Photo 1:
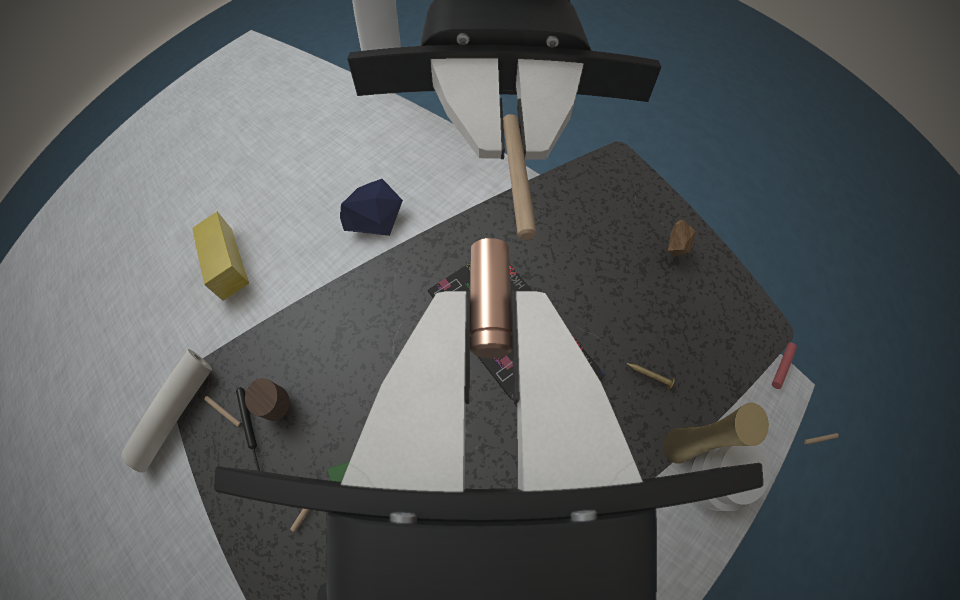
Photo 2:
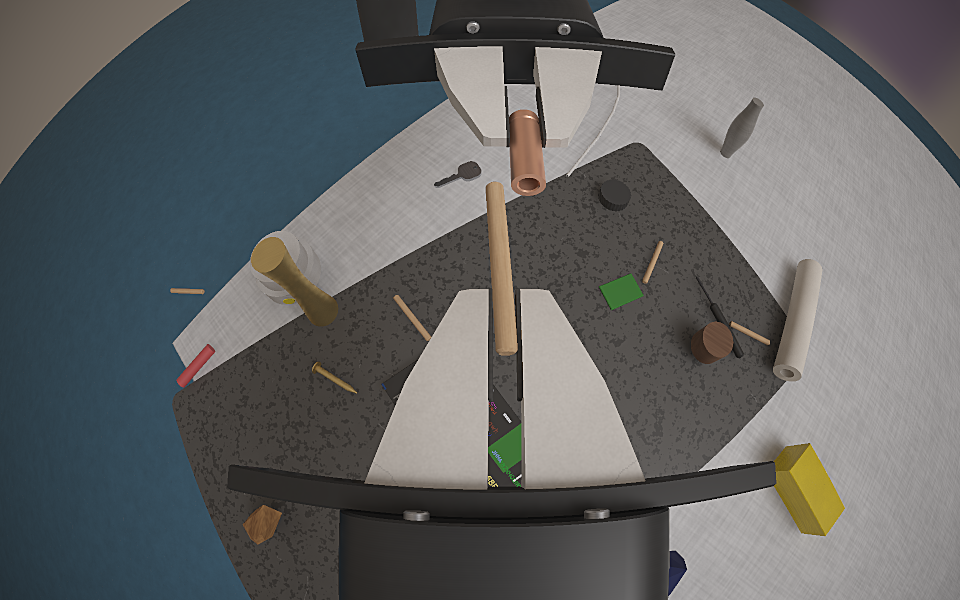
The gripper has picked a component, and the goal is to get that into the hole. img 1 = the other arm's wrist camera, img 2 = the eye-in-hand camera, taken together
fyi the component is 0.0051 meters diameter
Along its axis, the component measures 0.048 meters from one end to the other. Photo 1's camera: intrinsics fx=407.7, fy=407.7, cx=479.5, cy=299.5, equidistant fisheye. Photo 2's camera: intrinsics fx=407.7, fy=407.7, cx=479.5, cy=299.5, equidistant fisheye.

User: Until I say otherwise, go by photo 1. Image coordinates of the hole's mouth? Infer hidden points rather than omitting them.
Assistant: (489, 248)

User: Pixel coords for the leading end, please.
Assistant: (527, 236)

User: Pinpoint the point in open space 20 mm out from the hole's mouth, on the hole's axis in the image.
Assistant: (489, 191)

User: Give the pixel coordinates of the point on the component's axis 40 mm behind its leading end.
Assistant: (512, 135)

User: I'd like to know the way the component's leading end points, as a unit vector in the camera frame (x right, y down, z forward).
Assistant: [0.05, 0.91, -0.41]

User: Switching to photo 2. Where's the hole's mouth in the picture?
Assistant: (528, 185)

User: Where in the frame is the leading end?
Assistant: (494, 185)

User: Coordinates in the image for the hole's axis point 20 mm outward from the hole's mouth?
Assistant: (532, 243)

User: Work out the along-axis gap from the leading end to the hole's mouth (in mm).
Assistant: 2 mm

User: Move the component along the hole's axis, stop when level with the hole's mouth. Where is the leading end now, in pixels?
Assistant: (494, 179)

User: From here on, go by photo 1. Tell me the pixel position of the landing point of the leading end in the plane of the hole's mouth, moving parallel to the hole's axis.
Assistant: (527, 243)

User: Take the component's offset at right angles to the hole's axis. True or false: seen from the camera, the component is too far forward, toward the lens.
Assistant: True

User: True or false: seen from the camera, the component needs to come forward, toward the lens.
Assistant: False

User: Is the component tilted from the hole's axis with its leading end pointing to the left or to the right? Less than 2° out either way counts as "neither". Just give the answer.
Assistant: right

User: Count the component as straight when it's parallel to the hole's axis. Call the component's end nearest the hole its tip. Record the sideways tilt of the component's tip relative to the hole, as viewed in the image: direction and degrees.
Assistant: Right, 3°
